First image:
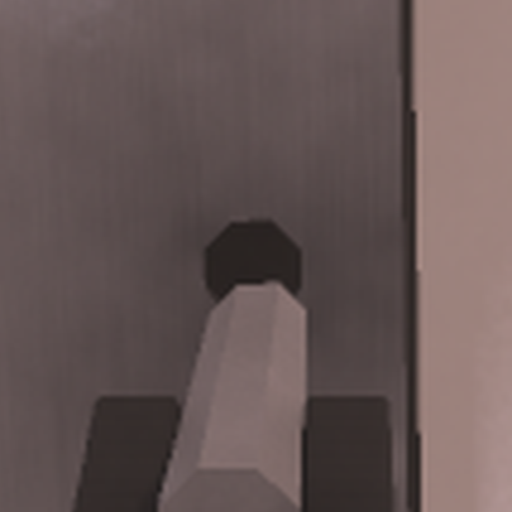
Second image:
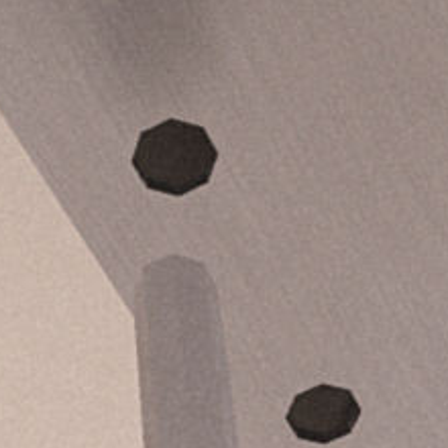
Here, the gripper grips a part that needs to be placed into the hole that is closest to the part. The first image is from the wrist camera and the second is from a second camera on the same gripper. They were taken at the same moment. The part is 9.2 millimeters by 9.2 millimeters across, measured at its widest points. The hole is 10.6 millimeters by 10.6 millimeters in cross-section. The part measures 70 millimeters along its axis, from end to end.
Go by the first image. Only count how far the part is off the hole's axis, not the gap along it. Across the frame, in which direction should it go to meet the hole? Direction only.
left
